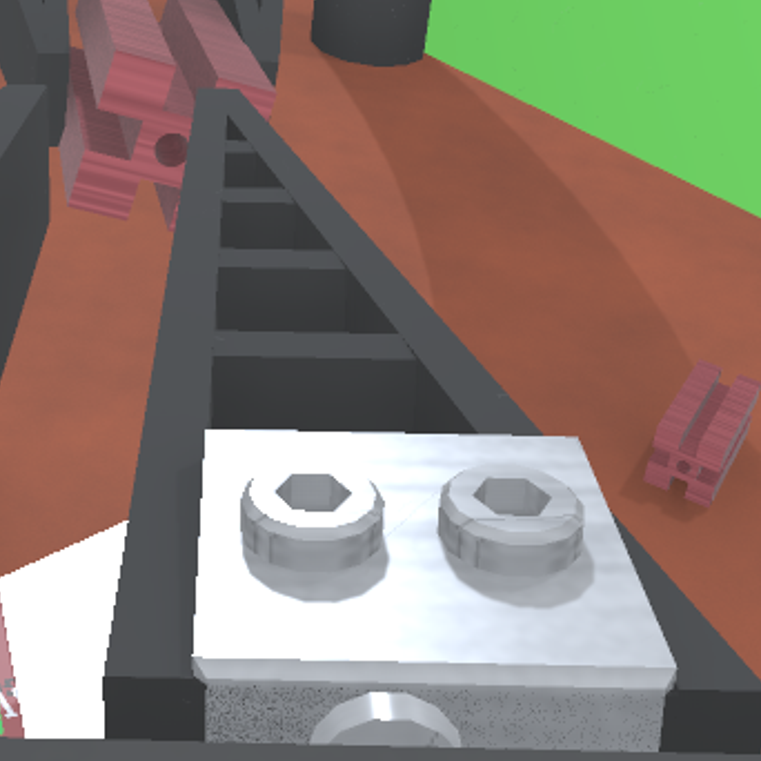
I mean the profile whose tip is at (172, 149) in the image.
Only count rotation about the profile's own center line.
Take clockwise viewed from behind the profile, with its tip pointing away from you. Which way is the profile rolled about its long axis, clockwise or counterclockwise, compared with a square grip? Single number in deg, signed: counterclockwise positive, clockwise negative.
13.2

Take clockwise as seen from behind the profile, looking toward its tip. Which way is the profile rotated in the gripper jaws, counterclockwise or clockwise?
Counterclockwise
